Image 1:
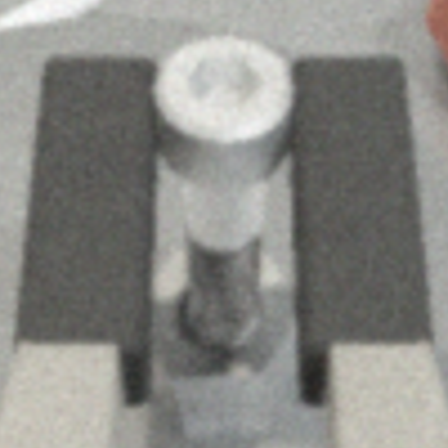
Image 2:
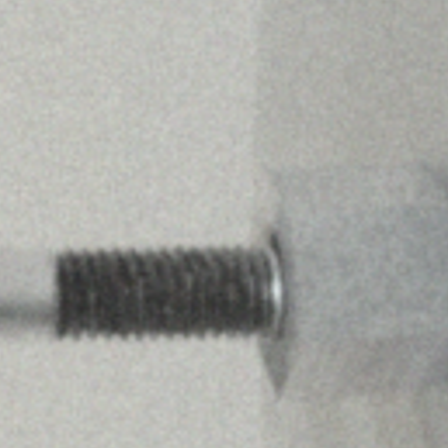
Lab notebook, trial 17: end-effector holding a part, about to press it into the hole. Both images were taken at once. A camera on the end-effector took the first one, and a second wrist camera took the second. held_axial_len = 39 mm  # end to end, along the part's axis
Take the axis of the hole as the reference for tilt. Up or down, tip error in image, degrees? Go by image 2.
Down 3°

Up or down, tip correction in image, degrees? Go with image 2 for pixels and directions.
Up 3°

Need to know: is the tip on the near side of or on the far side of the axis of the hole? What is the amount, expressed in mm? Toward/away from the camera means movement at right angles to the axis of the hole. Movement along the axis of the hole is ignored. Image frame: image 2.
1 mm to the near side

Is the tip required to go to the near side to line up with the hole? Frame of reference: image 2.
no

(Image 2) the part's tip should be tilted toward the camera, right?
yes
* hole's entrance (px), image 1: (216, 311)
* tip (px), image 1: (223, 317)
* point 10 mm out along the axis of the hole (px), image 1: (206, 260)
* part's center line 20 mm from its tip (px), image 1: (223, 208)
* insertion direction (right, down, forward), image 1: [0.10, 0.66, 0.74]
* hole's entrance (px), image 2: (271, 285)
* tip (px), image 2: (269, 292)
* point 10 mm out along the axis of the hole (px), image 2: (154, 293)
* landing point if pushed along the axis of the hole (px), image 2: (275, 291)
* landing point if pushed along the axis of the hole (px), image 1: (224, 319)

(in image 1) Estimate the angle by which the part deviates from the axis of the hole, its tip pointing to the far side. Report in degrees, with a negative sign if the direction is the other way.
+1

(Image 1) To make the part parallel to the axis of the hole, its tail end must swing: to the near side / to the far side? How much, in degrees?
1° to the far side
